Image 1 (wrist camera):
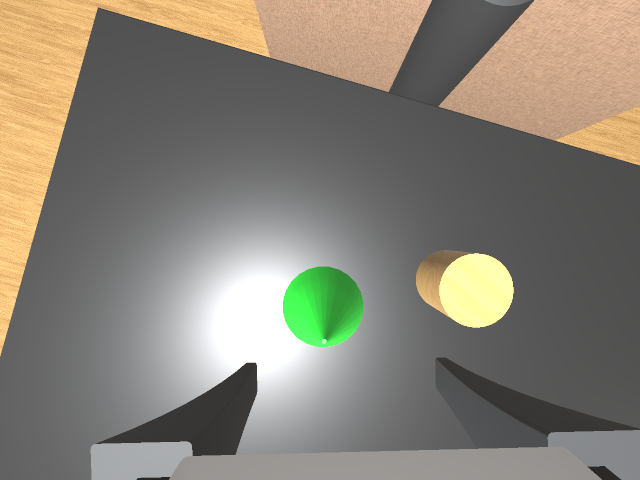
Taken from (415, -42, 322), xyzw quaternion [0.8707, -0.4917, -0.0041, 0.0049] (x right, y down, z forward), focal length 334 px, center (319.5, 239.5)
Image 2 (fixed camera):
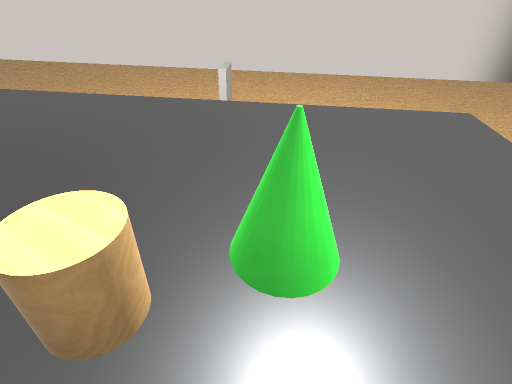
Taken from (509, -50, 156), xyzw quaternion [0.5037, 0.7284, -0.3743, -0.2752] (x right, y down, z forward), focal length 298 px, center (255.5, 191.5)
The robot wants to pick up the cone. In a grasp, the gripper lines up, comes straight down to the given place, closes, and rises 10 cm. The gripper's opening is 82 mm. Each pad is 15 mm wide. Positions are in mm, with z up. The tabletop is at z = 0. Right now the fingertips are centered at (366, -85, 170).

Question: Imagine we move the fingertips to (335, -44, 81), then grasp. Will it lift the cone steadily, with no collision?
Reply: No.

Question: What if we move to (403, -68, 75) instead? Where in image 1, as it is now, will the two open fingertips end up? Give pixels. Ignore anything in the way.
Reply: (287, 269) and (397, 266)

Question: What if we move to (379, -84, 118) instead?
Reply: (282, 323) and (415, 320)
